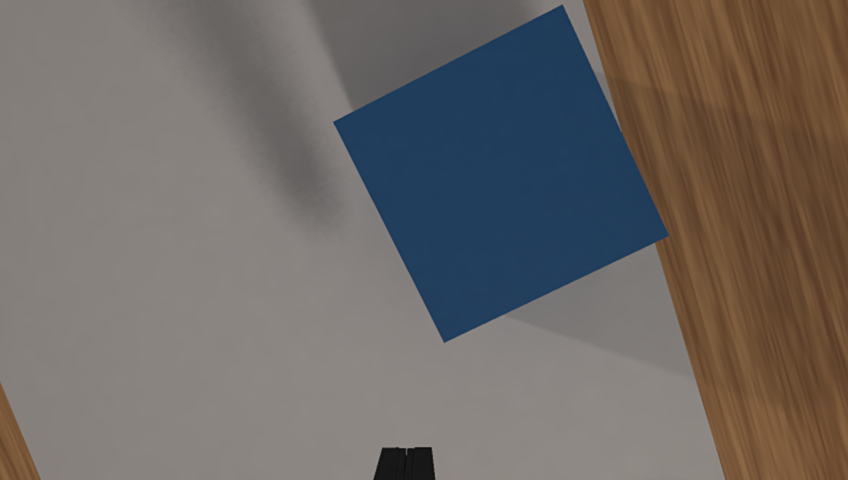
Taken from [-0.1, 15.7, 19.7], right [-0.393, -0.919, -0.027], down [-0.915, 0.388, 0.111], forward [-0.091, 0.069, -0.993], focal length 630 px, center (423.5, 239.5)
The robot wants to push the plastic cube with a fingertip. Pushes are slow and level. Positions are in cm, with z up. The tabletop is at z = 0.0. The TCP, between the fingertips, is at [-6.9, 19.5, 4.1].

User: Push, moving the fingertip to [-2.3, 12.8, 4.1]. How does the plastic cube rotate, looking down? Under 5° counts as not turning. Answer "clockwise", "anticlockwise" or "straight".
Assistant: anticlockwise

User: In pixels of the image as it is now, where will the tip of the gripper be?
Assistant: [584, 206]

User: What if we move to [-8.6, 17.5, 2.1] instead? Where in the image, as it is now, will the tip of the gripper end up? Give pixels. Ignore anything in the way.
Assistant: [496, 463]

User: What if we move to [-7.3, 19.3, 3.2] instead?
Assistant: [423, 461]

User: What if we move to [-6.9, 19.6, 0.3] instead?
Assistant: [412, 412]
